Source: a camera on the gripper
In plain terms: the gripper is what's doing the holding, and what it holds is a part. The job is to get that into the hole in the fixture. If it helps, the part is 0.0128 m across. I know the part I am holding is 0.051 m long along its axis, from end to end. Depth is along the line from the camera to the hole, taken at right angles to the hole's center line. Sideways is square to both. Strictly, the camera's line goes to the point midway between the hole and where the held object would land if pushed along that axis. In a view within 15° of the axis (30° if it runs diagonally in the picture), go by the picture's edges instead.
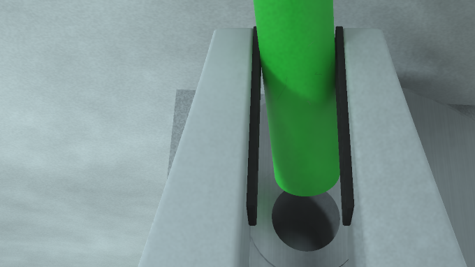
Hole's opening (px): (306, 216)
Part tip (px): (307, 172)
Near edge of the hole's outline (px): (294, 248)
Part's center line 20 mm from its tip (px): (300, 90)
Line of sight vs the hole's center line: 18.6°
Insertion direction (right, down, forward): [-0.10, 0.49, 0.87]
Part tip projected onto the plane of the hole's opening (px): (299, 195)
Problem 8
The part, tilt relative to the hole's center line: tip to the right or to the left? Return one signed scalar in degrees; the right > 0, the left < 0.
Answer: 17.3
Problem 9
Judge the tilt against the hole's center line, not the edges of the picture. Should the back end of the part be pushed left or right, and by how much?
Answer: Right, 17.3°
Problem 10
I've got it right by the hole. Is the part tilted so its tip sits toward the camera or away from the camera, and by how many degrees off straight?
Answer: Tip toward the camera, 20.8°
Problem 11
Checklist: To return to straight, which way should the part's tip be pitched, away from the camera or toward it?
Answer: The tip should be pitched 20.8° away from the camera.
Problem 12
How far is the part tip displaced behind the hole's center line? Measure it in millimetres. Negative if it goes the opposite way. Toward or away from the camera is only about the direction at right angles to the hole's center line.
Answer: 4
